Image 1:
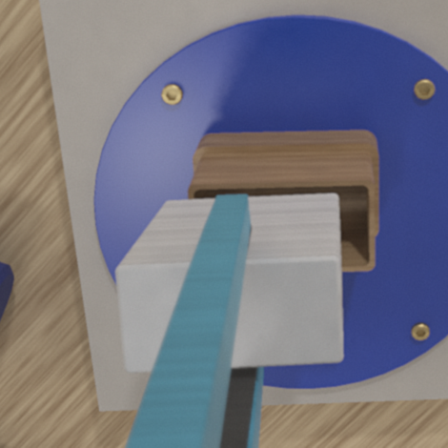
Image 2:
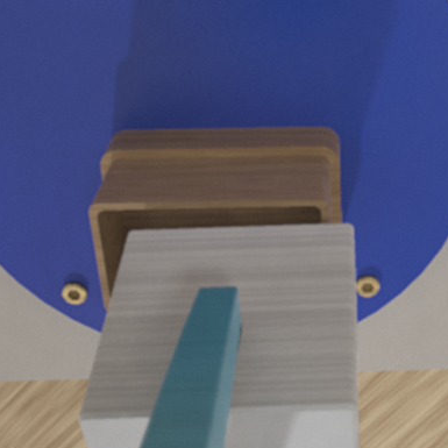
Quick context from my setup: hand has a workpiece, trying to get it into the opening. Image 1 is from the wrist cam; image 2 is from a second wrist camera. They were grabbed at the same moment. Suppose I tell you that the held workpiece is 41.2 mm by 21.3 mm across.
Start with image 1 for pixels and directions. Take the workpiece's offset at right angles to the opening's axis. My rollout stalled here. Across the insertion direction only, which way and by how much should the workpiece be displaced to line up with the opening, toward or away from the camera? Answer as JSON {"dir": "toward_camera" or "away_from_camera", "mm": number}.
{"dir": "toward_camera", "mm": 2}

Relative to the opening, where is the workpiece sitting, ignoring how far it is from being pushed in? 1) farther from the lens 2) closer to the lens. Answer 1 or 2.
1

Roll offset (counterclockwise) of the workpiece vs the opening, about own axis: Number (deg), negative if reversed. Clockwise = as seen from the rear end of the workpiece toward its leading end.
1

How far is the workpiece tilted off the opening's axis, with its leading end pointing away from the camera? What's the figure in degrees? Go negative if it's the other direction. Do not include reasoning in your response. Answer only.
9

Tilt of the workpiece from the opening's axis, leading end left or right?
right

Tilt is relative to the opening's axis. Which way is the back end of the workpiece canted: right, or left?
It's canted left.
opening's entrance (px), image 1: (283, 228)
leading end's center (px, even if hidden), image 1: (254, 239)
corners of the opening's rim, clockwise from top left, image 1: (192, 189), (369, 185), (369, 266), (200, 271)
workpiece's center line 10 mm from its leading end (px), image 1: (249, 253)
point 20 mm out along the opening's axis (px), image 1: (277, 271)
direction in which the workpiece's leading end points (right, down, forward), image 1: [-0.05, -0.17, 0.99]
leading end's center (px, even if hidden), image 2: (246, 267)
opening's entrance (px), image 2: (213, 258)
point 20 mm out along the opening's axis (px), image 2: (200, 319)
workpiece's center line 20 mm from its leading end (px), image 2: (237, 345)
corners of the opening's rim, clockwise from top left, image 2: (95, 210), (321, 205), (324, 302), (111, 308)
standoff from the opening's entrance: 4 mm
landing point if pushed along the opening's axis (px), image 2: (248, 255)
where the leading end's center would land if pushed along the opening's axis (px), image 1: (256, 230)
